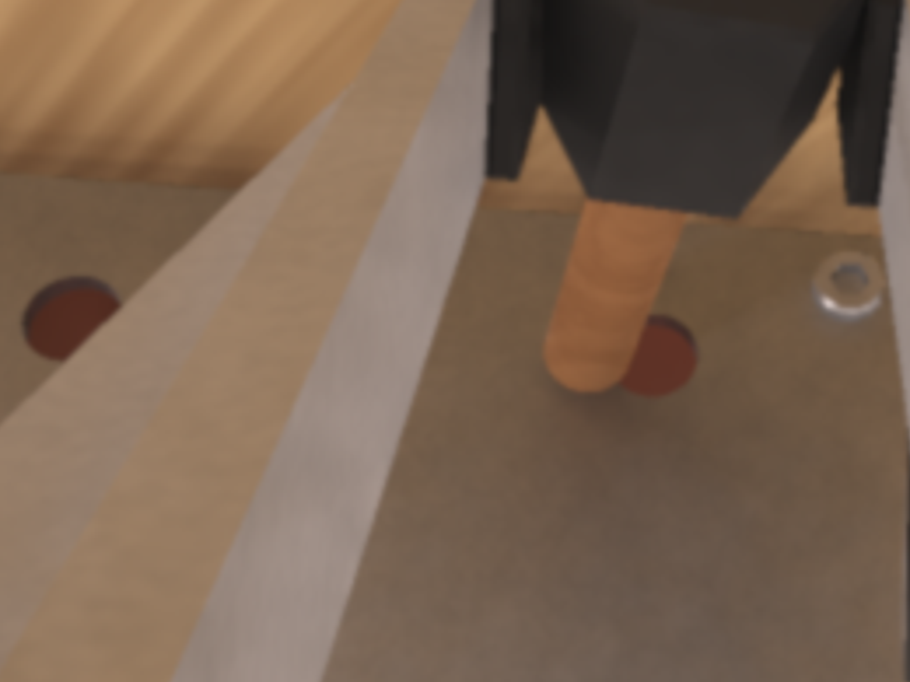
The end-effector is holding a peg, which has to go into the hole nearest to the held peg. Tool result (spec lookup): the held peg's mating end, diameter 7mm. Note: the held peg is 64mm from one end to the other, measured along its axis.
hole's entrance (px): x=653, y=354
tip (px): x=587, y=351
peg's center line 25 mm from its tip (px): x=633, y=217
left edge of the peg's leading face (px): x=544, y=349
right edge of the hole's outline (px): x=698, y=355
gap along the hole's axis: 0.6 mm
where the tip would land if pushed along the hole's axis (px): x=587, y=354
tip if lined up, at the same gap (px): x=653, y=351
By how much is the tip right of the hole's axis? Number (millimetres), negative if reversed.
-5.3
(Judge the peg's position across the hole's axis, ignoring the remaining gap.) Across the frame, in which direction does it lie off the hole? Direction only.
left
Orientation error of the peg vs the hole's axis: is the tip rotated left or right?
left
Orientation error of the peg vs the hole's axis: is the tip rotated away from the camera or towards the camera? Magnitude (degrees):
1° away
